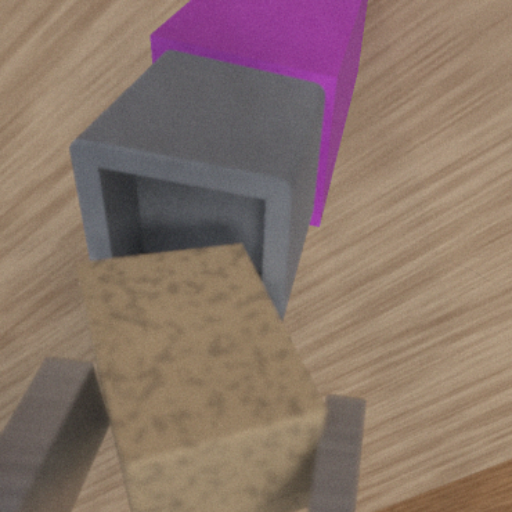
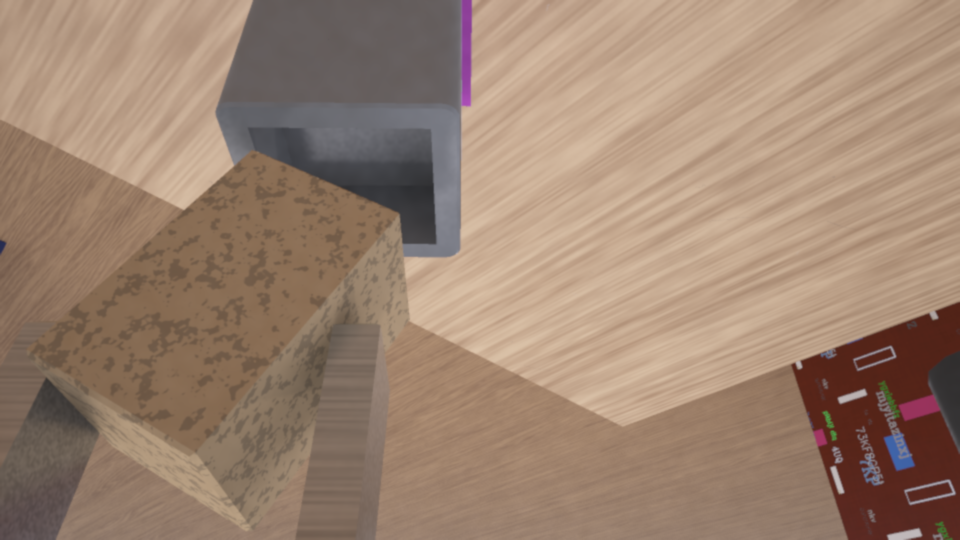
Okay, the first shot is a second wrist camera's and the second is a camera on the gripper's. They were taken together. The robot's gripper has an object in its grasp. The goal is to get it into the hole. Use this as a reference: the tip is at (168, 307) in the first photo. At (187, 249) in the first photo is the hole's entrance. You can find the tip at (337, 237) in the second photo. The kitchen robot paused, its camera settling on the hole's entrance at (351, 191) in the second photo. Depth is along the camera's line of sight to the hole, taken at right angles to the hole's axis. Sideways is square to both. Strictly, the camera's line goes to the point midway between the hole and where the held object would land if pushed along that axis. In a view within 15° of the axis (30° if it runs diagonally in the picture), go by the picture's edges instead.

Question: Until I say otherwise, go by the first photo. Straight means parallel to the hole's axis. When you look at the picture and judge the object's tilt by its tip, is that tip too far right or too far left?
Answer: The tip is too far left.
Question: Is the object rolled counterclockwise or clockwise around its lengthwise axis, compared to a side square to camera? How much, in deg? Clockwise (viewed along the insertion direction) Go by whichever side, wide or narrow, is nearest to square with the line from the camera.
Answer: clockwise, 10.1°
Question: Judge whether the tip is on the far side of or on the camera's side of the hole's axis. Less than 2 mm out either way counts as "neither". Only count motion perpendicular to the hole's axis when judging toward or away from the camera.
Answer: far side
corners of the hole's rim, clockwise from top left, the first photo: (97, 167), (265, 199), (260, 316), (117, 293)
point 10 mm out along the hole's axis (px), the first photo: (165, 291)
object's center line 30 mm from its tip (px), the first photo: (232, 487)
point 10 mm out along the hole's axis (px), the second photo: (343, 251)
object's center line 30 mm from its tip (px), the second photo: (148, 446)
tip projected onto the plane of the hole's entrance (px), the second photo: (346, 176)
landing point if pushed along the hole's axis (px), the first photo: (189, 264)
